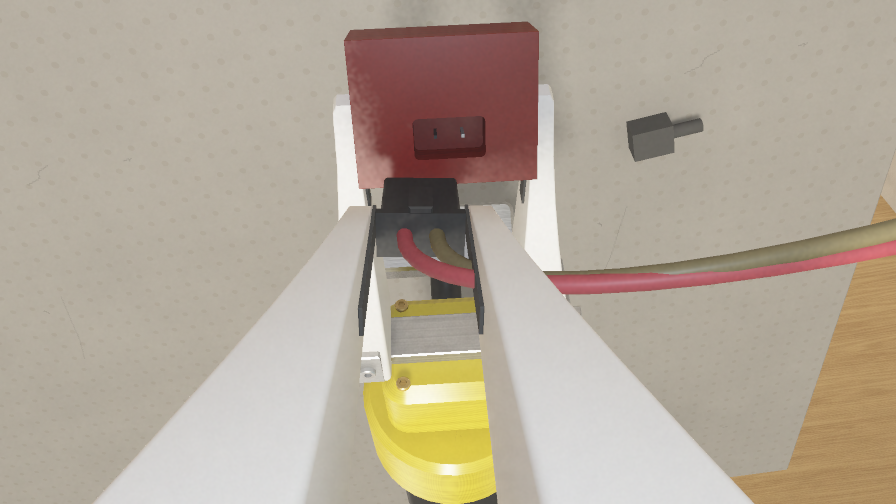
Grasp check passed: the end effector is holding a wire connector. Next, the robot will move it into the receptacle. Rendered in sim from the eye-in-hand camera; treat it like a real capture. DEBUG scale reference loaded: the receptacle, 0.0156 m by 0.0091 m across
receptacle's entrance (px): x=449, y=138
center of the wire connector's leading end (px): x=420, y=196
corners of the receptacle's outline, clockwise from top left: x=412, y=119, x=485, y=115, x=485, y=156, x=414, y=160
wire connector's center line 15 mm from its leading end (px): x=420, y=226
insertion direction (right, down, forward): [-0.05, -0.42, 0.91]
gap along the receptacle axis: 9.8 mm
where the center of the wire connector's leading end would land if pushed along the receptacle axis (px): x=420, y=180

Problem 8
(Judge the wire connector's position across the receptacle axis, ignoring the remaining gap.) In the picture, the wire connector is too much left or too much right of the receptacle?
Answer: Too much left

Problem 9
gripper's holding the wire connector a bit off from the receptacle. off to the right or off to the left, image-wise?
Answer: to the left

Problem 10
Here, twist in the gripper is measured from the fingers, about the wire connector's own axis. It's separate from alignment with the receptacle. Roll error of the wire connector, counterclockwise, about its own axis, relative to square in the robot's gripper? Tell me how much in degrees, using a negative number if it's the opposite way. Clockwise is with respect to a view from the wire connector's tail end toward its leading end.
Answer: -1

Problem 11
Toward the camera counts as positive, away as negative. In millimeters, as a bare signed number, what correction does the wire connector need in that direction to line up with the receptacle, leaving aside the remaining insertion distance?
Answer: 9.1

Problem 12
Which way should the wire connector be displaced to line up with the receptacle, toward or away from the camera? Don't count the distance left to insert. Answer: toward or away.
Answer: toward

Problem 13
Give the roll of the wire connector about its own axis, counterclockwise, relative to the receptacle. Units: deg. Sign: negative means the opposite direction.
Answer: -4

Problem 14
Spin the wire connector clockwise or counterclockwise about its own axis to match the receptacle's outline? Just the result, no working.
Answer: counterclockwise

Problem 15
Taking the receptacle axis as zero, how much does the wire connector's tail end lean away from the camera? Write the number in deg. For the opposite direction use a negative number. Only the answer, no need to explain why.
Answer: +2

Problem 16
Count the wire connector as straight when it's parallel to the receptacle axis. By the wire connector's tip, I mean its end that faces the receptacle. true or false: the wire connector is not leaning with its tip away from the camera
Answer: true
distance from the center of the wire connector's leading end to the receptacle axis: 11.6 mm
